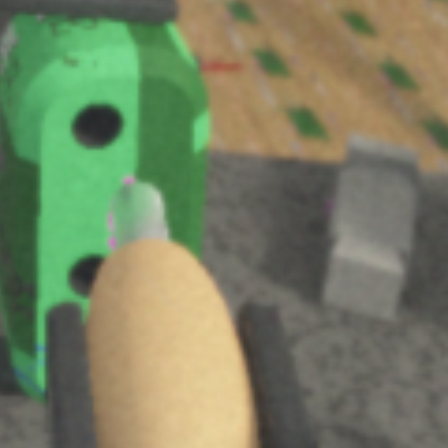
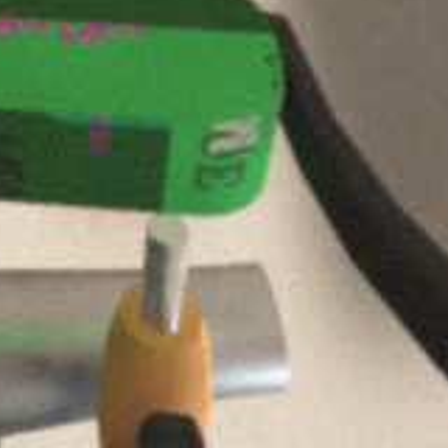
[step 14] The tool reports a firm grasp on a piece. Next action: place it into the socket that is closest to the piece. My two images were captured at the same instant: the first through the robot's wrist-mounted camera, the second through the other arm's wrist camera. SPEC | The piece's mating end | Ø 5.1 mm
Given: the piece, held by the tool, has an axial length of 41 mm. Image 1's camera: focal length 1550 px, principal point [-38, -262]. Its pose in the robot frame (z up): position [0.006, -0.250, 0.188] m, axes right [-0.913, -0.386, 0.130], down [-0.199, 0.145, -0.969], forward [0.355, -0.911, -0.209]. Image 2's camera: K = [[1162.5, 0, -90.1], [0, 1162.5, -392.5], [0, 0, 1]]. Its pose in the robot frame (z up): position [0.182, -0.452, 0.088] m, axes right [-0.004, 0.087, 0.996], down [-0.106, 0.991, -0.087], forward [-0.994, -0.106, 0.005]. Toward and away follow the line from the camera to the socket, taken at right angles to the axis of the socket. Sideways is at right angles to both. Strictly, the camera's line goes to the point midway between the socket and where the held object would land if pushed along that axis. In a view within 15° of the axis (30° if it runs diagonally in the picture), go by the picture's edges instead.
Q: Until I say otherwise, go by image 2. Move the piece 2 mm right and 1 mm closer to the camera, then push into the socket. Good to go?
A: No. Tilt the piece's back end 8° farther from the camera, pivoting on its leading end. Then make that move, and push it straight in.
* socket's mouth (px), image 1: [97, 125]
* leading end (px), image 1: [135, 202]
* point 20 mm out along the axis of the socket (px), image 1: [141, 236]
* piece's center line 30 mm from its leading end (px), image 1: [171, 416]
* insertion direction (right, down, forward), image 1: [-0.13, -0.29, 0.95]
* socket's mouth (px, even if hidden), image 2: [191, 165]
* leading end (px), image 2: [168, 228]
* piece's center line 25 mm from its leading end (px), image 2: [154, 388]
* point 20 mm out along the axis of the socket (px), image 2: [177, 283]
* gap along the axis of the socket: 12 mm
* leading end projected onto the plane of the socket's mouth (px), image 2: [176, 154]
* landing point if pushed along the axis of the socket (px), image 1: [109, 137]
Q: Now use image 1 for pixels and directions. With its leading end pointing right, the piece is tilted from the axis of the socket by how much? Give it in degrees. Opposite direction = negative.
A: 7
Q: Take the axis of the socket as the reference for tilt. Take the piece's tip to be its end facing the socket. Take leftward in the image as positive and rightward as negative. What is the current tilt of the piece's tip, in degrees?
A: -7°
